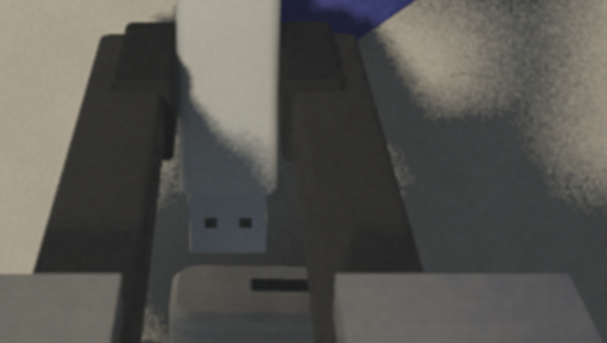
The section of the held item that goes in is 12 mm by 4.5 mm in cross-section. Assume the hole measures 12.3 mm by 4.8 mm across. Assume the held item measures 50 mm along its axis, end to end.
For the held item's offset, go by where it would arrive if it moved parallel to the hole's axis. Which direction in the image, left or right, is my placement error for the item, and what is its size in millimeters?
Left, 9.9 mm

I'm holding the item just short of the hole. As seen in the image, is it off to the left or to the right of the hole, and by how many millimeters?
To the left, 9.9 mm

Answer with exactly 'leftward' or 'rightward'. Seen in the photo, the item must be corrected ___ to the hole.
rightward

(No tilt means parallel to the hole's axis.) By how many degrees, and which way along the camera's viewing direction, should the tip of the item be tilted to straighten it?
12° toward the camera

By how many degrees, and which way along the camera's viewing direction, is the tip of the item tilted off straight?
12° away from the camera

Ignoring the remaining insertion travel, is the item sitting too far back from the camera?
No.
